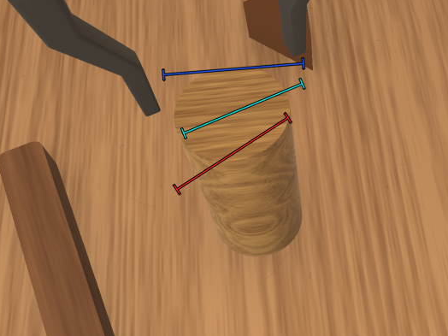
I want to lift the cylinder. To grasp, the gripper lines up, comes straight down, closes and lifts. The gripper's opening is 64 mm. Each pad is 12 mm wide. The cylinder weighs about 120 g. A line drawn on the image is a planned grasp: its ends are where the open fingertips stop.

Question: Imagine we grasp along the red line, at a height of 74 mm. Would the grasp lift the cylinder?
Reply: Yes.
